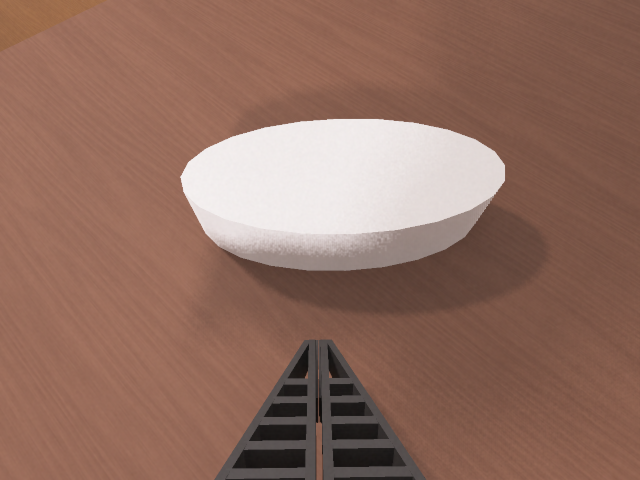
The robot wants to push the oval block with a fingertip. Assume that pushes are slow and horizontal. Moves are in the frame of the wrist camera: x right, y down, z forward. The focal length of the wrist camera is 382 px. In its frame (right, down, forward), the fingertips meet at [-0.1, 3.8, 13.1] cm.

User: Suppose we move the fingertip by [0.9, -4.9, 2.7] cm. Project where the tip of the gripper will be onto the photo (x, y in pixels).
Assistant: [340, 213]

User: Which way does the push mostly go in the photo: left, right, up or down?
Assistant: up

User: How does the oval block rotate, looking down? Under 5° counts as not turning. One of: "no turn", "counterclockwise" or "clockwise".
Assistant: no turn
